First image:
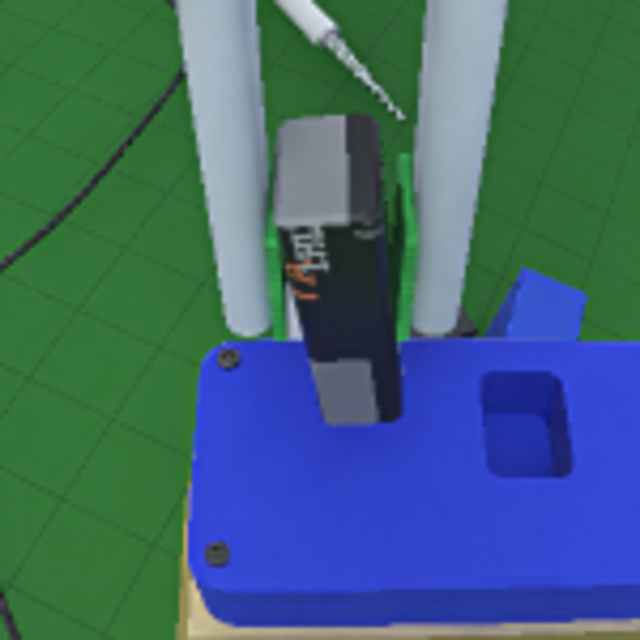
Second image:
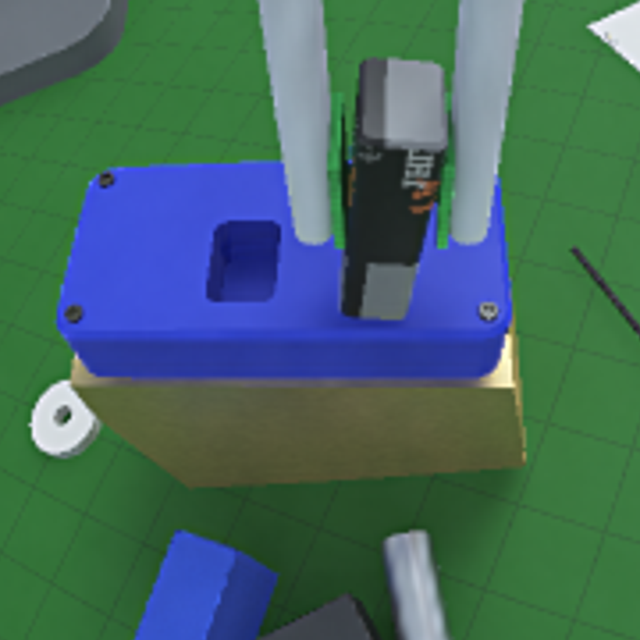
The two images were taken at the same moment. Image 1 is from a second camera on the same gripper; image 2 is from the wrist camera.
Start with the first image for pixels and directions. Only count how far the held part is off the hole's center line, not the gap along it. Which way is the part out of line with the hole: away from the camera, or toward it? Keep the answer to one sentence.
It is out of line away from the camera.
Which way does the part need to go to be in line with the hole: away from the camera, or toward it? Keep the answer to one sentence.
It needs to go toward the camera.
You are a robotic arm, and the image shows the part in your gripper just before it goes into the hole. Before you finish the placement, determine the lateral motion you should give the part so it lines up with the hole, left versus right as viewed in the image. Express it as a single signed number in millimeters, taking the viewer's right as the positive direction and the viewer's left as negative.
+29.9 mm
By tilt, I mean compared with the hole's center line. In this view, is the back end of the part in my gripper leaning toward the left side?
Yes
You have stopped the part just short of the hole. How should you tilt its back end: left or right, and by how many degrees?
Right, 6°
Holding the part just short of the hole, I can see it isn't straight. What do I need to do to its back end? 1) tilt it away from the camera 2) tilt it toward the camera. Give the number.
1
